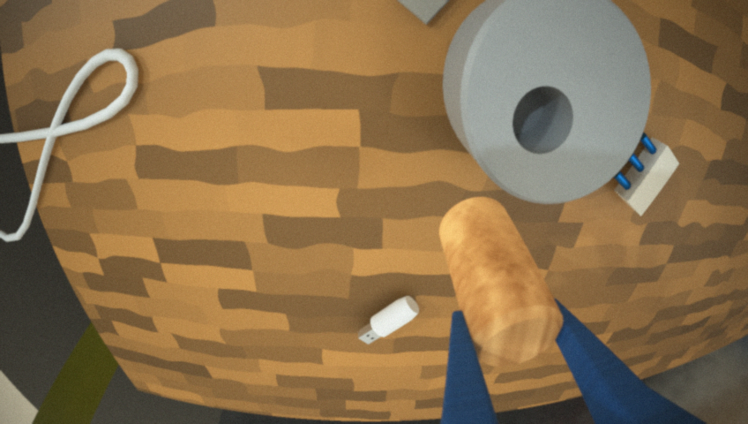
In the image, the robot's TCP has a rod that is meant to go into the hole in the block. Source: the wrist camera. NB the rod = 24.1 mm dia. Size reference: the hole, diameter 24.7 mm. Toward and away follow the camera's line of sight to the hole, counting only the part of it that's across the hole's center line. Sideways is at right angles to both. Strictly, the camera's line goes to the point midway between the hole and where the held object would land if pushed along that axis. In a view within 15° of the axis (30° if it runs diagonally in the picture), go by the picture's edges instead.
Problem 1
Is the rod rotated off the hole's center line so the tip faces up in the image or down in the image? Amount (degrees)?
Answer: 3° up
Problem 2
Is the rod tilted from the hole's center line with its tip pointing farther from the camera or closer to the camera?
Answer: closer
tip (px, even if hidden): (472, 224)
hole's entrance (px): (544, 120)
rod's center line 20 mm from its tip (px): (489, 264)
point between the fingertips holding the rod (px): (504, 312)
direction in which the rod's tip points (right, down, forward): [-0.03, -0.56, 0.83]
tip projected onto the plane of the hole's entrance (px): (464, 208)
